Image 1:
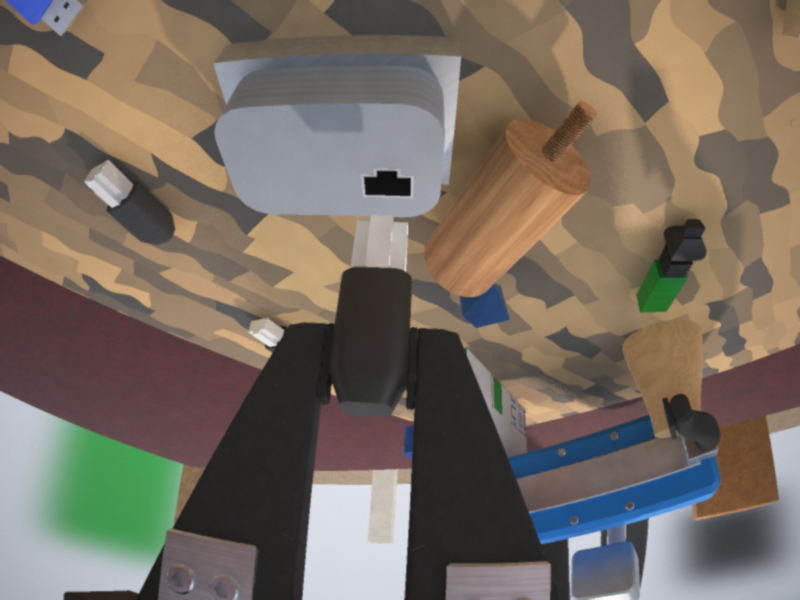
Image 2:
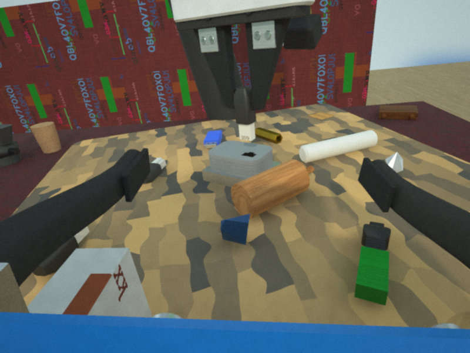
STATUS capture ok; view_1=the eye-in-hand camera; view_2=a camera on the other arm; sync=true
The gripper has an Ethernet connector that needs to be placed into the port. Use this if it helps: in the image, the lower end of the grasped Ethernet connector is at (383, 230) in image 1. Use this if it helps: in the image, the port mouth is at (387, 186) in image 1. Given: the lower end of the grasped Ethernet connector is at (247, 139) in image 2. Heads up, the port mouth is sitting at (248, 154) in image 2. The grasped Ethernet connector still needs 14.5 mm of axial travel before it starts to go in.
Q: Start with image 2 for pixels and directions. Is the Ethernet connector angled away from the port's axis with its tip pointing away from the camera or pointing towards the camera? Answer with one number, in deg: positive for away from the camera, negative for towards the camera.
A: 0
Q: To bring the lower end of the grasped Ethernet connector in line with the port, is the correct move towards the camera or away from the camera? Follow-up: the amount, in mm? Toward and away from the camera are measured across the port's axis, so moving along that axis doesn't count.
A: 0.0 mm
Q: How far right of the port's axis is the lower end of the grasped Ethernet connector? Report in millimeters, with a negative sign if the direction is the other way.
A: 0.0
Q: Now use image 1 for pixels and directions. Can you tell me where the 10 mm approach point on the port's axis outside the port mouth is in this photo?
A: (384, 215)
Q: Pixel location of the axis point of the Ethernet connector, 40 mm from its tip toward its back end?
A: (367, 394)
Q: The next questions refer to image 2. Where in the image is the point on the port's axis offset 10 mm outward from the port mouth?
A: (248, 144)
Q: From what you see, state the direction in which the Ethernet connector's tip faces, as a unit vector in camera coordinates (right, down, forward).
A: [0.10, 0.89, 0.45]
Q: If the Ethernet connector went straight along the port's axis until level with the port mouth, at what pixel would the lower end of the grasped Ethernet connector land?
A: (248, 154)
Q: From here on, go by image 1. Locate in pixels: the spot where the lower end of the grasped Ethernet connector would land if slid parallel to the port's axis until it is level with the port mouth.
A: (387, 186)
